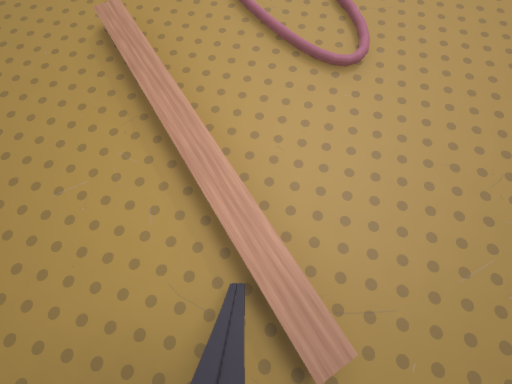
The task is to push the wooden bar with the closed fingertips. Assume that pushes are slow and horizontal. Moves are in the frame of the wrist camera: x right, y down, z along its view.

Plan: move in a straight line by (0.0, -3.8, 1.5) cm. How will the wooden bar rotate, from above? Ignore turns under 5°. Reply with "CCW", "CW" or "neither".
CCW

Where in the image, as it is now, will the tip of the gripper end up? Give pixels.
(240, 196)

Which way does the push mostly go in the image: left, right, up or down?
up

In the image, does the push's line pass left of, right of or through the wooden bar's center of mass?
Right of it
